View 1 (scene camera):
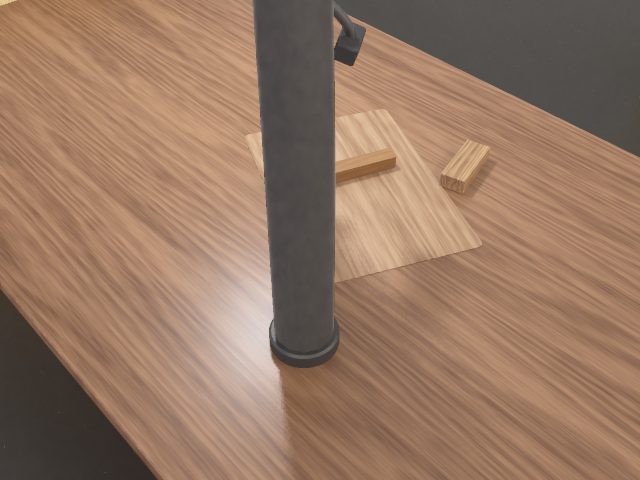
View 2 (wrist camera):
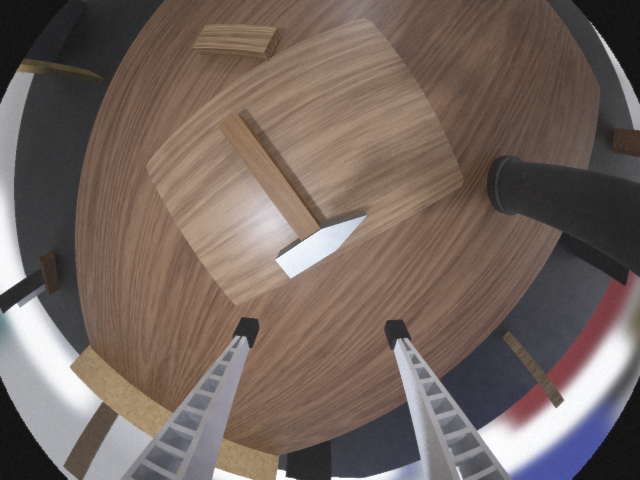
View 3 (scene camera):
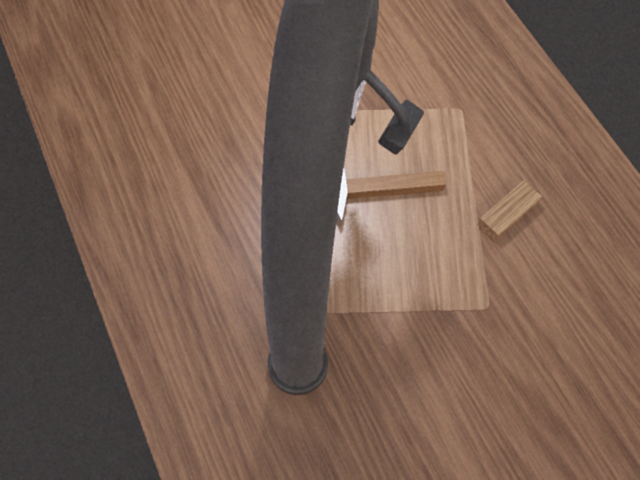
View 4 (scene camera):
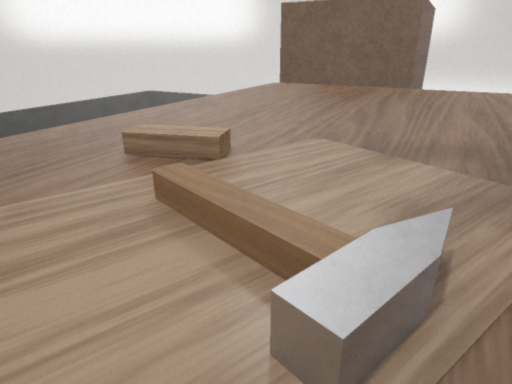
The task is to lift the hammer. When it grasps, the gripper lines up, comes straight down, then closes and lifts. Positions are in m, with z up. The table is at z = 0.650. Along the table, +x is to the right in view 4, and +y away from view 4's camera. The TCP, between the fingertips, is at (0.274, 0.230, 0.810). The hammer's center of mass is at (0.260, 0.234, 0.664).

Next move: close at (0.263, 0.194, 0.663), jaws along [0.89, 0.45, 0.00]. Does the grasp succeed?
No.
